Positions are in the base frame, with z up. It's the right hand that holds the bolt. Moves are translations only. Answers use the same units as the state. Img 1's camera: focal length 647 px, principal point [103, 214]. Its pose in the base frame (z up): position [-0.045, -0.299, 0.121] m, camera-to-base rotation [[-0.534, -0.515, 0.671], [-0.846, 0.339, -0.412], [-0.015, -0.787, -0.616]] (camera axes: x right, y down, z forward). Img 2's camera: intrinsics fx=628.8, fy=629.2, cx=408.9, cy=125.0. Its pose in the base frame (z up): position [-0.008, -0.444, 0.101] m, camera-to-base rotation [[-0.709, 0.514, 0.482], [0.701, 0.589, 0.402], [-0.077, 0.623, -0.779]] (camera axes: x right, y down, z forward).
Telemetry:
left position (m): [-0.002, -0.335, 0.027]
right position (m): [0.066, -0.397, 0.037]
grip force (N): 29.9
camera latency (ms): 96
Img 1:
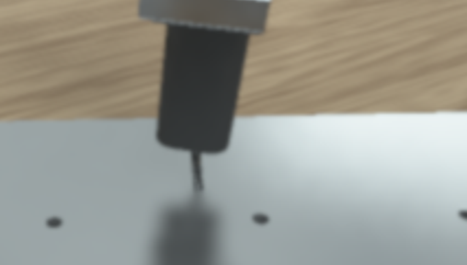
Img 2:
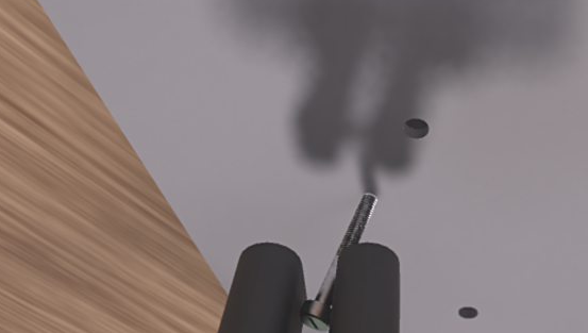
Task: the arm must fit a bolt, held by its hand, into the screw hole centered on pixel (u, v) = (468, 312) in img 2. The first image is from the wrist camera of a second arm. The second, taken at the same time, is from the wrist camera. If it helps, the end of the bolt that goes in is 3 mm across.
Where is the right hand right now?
[0.066, -0.397, 0.037]

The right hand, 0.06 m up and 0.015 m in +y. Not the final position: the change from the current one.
[0.000, 0.015, 0.060]

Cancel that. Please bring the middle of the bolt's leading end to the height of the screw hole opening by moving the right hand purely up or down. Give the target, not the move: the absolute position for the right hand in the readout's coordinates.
[0.066, -0.397, 0.036]

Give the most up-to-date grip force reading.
29.9 N
